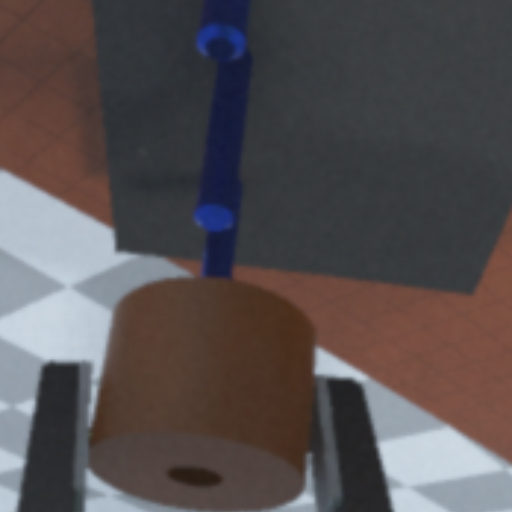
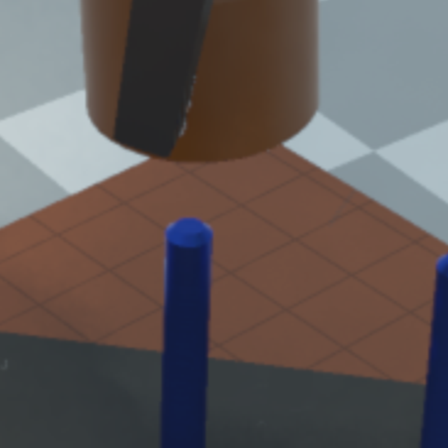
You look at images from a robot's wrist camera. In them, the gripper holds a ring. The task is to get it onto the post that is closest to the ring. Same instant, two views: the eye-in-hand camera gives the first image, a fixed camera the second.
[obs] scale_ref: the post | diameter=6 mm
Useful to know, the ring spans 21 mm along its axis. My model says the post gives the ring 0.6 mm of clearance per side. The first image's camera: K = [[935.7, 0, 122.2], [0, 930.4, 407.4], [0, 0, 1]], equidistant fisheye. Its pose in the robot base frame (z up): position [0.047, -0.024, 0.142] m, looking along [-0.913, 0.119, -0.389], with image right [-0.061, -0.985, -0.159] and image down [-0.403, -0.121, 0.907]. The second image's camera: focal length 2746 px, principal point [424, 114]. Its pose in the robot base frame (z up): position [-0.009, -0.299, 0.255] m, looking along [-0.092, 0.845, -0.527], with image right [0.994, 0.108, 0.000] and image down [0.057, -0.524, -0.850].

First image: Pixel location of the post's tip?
[213, 223]
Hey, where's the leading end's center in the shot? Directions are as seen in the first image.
[214, 331]
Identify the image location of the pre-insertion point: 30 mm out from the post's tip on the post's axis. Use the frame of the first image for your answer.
[187, 396]
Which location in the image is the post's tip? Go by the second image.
[189, 225]
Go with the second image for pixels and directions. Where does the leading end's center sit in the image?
[203, 101]
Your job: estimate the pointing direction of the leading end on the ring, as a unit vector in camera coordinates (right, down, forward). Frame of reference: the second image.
[-0.01, 0.85, 0.53]
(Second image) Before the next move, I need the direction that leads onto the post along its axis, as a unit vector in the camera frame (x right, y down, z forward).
[-0.07, 0.84, 0.53]
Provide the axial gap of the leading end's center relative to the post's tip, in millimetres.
20 mm
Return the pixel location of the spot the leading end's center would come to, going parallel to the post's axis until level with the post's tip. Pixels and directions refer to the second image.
[198, 238]
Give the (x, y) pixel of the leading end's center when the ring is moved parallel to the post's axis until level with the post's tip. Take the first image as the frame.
[229, 218]
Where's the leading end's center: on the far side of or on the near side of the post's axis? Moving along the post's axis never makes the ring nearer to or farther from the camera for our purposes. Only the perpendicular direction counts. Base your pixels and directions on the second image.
near side
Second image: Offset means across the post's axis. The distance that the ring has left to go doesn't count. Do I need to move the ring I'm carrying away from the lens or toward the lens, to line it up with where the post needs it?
I need to move it away from the lens.
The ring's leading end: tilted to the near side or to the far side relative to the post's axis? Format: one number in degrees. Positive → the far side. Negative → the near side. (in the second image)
-1
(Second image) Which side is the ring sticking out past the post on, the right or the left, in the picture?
right
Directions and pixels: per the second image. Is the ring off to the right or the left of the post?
It's off to the right.
